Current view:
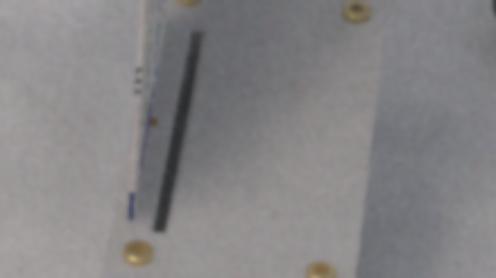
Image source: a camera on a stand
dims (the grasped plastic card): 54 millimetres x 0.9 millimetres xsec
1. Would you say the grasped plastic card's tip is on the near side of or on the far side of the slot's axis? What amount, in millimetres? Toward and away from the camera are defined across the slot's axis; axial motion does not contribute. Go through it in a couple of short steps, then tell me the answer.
Tip at (147, 118), slot at (179, 125)
Gap along the axis ≈ 0.6 mm
Pushed straight in, it lands at (147, 121)
Its miss has a component of 1.9 px to the far side
Scale that way ≈ 3.69 px/mm
Offset = 1.9 / 3.69 = 0.5 mm
So: 0.5 mm to the far side
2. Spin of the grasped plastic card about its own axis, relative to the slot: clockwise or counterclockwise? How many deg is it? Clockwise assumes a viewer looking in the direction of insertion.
1 deg counterclockwise
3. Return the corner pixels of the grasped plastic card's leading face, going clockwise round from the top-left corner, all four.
(160, 28), (165, 28), (133, 215), (128, 215)
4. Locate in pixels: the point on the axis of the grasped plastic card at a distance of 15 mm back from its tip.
(151, 49)
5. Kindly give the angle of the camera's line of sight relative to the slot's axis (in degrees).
51
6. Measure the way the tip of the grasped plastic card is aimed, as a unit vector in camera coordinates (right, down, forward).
[-0.01, 0.67, 0.74]
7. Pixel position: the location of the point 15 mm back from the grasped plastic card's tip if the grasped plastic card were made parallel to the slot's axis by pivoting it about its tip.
(151, 49)
